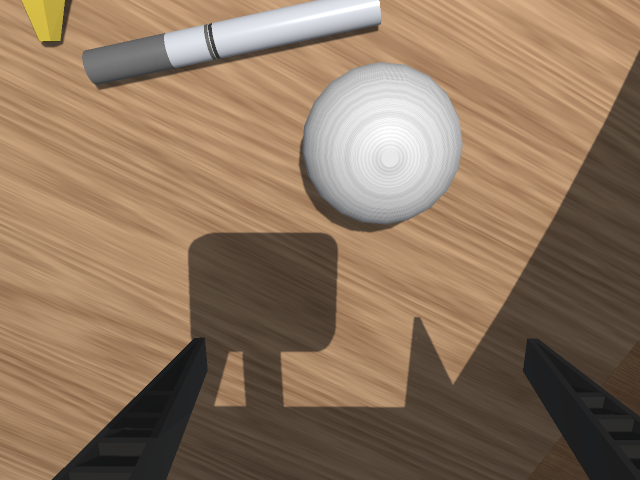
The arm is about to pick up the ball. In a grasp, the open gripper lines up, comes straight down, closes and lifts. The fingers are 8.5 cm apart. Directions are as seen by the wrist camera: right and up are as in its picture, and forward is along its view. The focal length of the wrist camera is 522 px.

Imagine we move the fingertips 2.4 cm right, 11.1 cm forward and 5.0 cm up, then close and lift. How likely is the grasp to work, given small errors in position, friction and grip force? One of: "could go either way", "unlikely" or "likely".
could go either way
